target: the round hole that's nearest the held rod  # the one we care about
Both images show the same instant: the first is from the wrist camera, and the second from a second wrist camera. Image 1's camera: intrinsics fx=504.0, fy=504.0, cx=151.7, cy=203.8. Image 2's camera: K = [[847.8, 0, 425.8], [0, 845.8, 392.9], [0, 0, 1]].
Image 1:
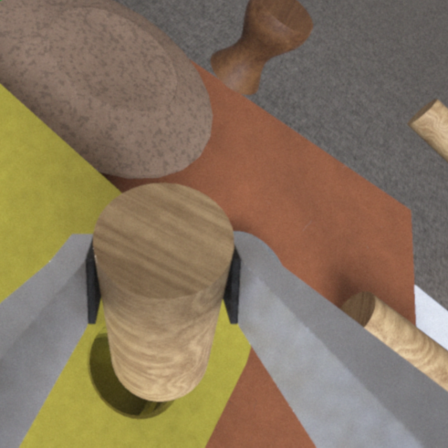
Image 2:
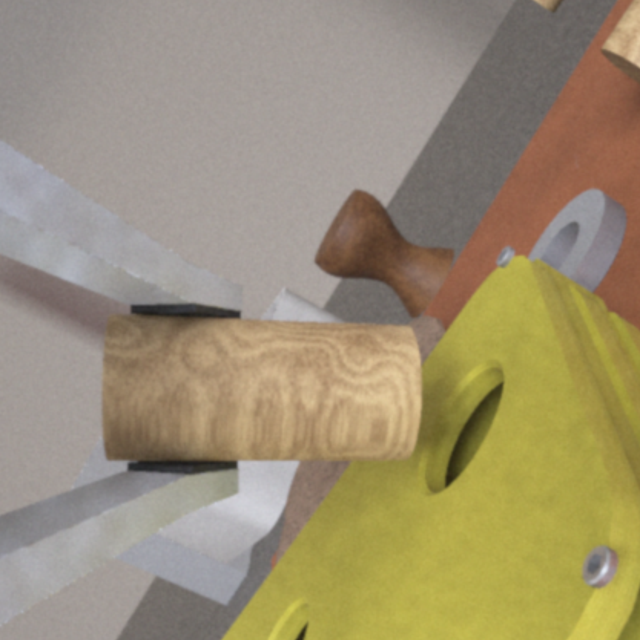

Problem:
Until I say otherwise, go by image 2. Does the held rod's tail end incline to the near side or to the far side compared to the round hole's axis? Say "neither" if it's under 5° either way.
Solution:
neither

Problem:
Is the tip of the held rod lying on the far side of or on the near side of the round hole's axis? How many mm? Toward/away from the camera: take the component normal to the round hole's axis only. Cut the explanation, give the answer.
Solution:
0.5 mm to the near side

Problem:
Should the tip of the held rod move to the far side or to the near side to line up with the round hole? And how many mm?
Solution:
0.5 mm to the far side
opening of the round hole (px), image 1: (136, 362)
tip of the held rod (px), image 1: (159, 351)
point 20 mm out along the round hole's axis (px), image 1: (167, 342)
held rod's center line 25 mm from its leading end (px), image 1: (161, 311)
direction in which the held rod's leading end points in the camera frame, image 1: [0.00, 0.63, 0.78]
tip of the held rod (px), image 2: (404, 392)
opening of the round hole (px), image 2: (458, 426)
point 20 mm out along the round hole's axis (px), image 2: (378, 382)
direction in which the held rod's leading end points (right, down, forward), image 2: [0.97, 0.02, 0.26]
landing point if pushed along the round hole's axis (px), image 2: (461, 423)
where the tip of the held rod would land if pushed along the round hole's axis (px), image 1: (138, 365)
